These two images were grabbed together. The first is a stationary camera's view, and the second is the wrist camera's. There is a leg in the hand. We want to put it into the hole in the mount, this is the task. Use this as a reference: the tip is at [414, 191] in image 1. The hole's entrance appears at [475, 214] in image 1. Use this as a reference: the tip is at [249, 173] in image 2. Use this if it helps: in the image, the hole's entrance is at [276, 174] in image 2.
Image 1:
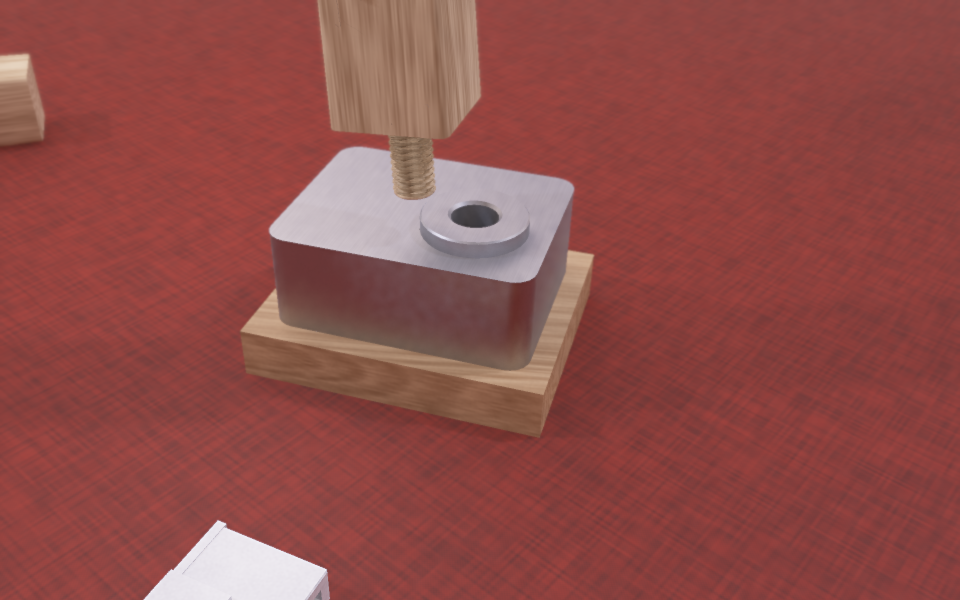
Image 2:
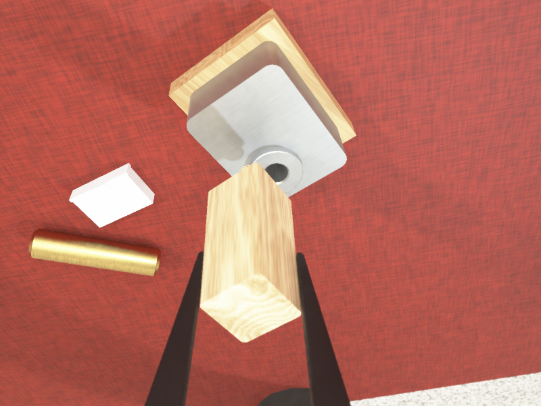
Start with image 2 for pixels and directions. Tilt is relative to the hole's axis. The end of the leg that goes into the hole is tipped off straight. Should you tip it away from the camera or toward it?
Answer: toward

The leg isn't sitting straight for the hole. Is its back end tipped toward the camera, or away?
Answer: Toward

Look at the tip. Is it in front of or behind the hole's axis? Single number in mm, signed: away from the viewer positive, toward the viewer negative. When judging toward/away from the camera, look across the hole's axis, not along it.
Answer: -7.3

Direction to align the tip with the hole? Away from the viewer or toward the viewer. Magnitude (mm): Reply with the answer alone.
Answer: away, 7.3 mm

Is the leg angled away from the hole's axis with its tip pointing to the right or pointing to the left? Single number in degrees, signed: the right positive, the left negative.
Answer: +1.1

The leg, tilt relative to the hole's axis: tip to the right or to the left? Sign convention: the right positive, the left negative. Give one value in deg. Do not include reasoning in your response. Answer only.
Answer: +1.1
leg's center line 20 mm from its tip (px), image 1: [408, 108]
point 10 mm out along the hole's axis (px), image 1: [476, 176]
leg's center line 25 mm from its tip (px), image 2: [250, 205]
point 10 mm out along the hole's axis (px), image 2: [277, 187]
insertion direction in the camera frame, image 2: [-0.06, -0.65, 0.76]
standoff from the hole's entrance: 7.4 mm
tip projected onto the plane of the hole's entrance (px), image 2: [249, 164]
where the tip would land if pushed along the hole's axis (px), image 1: [415, 218]

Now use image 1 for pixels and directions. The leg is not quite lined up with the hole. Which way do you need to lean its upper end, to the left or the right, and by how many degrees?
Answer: To the right, 3.8°

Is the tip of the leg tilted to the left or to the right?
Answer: The tip is tilted to the right.
